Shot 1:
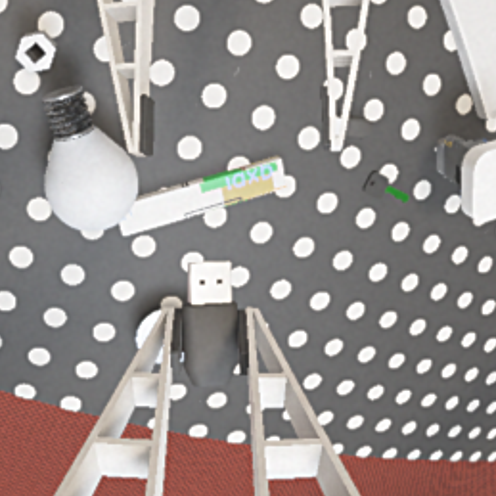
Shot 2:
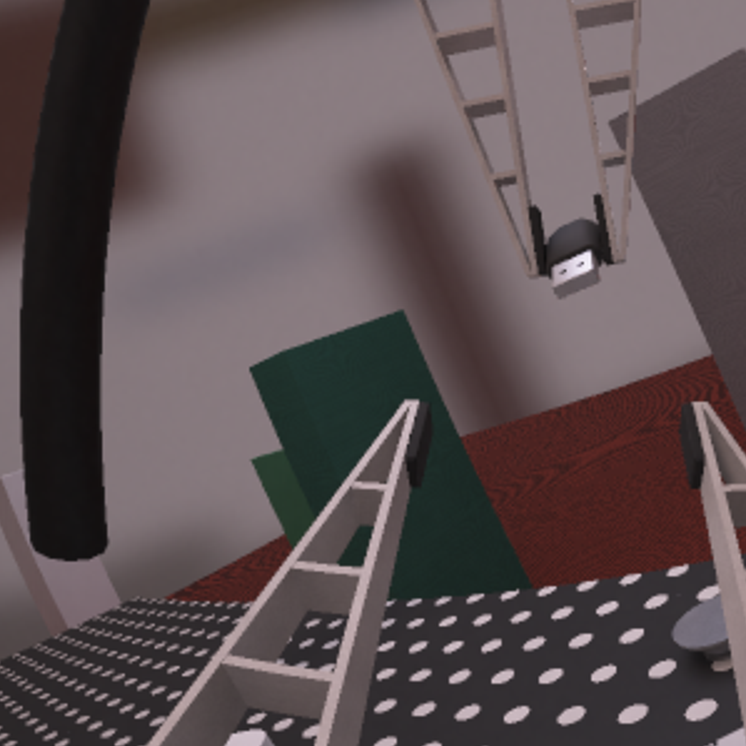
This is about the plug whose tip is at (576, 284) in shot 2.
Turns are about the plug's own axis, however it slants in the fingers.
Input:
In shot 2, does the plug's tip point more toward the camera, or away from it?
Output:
Toward
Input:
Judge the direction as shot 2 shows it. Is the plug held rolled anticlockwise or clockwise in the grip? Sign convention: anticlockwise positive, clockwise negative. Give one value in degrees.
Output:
+15
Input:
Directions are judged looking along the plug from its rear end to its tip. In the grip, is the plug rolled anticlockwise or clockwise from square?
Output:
Clockwise
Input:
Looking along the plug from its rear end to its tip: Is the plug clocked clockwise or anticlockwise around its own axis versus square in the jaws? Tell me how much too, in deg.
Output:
Clockwise, 15°
